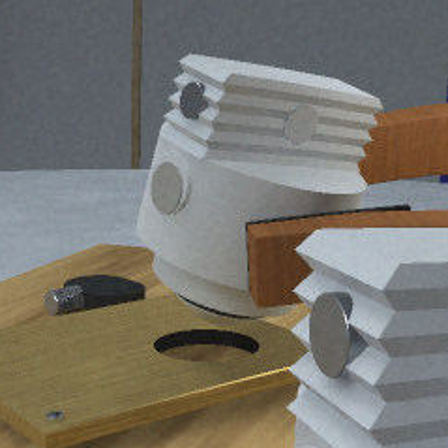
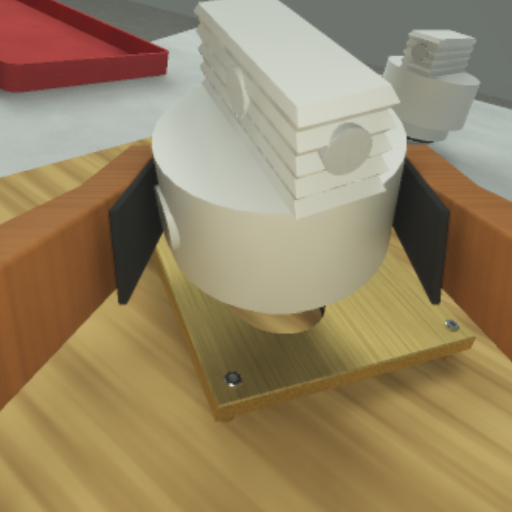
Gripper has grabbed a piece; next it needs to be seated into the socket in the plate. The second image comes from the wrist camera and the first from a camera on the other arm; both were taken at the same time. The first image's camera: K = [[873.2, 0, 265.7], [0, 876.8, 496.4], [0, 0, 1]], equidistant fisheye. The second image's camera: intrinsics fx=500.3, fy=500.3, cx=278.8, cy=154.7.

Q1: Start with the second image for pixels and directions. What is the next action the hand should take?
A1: Tilt the piece's rear end 9 deg to the right and 14 deg further from the camera, pivoting on its bottom. Move the piece 2.6 mm further from the camera. Then slide it straight in.
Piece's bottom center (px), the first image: (215, 314)
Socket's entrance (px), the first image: (206, 344)
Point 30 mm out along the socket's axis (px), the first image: (208, 245)
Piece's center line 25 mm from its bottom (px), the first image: (239, 237)
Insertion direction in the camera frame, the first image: [-0.04, 0.88, 0.46]
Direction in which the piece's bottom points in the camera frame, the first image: [-0.29, 0.77, 0.56]
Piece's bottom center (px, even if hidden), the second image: (279, 275)
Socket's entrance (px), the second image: (274, 294)
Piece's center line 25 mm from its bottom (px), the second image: (279, 211)
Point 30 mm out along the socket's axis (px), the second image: (296, 210)
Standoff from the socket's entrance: 9.3 mm
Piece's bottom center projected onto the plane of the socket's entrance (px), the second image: (272, 299)
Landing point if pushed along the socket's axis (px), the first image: (215, 344)
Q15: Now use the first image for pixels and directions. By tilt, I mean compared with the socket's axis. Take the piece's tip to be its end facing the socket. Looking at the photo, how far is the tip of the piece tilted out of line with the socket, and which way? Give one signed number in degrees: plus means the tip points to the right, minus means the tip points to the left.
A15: -14°
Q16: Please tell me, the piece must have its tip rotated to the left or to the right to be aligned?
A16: To the right.
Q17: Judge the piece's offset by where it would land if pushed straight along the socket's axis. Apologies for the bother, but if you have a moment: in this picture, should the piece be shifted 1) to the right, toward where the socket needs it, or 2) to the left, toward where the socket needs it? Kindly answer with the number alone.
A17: 2
